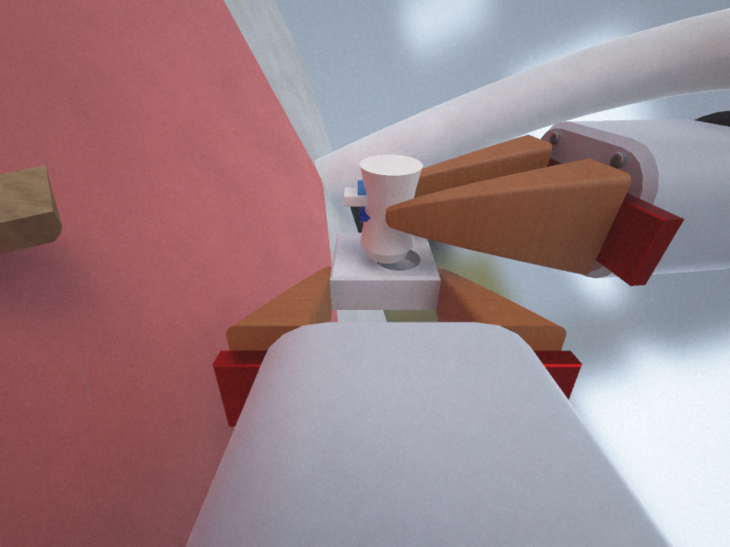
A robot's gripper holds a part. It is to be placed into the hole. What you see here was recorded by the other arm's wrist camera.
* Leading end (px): [386, 252]
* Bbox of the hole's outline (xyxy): [375, 247, 420, 270]
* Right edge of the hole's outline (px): [420, 259]
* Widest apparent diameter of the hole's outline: 45 px
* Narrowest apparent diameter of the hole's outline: 23 px
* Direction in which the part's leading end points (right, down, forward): [-0.01, 0.80, 0.60]
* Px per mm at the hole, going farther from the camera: 1.2
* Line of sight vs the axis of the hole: 59°
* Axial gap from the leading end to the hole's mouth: 3 mm
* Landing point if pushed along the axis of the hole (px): [386, 258]

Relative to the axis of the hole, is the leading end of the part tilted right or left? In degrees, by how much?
1° left

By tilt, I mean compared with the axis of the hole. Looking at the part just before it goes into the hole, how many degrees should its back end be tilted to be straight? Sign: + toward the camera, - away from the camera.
-3°

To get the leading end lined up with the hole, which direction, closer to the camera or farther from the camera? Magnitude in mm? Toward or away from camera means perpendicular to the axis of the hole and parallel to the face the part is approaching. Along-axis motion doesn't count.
1 mm farther
